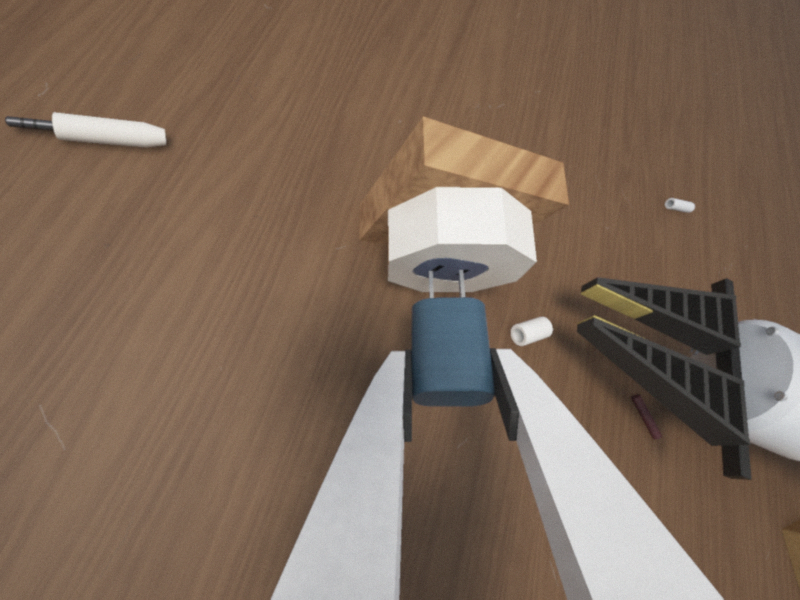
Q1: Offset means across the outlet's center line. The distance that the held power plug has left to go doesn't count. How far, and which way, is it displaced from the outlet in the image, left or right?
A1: 2 mm left
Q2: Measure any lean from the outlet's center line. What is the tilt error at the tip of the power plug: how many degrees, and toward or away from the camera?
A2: 14.1° away from the camera
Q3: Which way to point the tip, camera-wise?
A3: Toward the camera.
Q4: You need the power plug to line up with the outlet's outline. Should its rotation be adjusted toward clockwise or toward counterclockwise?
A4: It should be adjusted toward clockwise.
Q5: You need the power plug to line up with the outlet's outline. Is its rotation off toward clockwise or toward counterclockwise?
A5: It's off toward counterclockwise.
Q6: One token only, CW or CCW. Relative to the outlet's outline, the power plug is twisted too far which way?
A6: CCW
